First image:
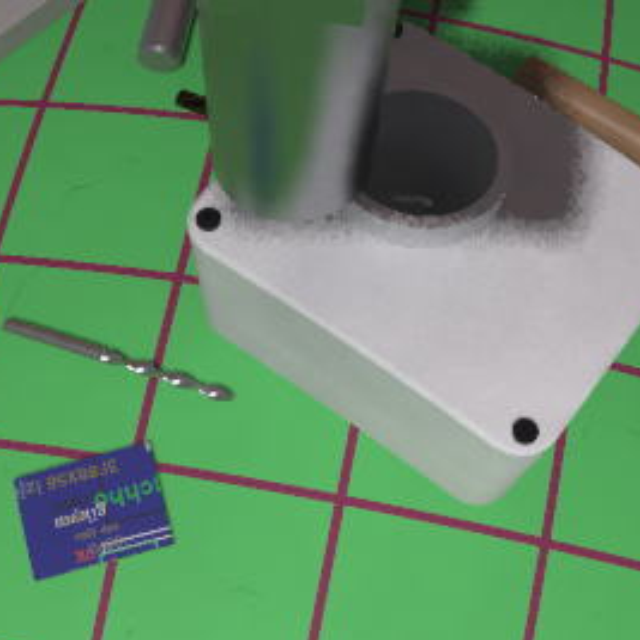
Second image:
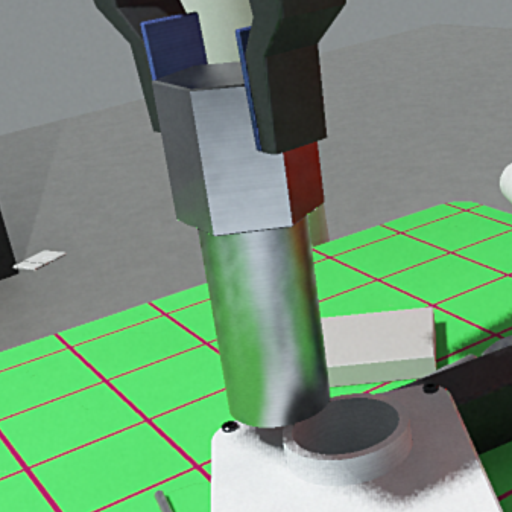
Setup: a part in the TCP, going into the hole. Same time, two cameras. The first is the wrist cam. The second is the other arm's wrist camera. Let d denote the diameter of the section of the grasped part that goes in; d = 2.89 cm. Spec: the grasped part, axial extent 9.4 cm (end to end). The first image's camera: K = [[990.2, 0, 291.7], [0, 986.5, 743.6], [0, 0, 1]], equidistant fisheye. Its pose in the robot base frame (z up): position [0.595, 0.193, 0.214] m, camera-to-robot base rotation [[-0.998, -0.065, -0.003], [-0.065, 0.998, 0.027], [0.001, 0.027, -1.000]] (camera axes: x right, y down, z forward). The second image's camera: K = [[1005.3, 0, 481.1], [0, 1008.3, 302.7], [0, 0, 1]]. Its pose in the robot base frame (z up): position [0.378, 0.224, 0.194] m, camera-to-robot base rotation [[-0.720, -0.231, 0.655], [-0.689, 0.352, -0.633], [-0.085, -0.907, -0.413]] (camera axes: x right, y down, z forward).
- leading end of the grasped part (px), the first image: (292, 157)
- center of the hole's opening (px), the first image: (420, 150)
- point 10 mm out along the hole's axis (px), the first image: (426, 122)
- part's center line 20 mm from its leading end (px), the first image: (294, 93)
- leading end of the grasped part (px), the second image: (280, 401)
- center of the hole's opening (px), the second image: (345, 424)
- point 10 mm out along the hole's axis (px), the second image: (340, 393)
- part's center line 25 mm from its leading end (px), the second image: (268, 322)
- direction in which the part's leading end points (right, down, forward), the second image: [0.05, 0.91, 0.40]
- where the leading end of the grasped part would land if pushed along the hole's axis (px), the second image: (281, 407)
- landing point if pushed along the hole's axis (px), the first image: (292, 162)
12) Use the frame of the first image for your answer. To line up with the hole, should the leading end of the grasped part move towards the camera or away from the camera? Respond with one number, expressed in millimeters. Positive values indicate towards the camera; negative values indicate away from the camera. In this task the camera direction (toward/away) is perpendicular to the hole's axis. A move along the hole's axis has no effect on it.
-6.1
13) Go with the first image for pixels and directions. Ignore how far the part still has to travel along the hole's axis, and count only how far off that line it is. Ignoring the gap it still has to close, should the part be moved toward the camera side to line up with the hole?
No
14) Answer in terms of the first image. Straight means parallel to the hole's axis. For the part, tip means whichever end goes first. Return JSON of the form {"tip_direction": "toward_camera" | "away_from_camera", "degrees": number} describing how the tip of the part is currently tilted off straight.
{"tip_direction": "toward_camera", "degrees": 2}
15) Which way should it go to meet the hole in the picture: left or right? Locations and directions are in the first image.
Right
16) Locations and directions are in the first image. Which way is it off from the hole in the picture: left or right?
Left
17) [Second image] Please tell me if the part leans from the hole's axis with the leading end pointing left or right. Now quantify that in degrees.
2° left
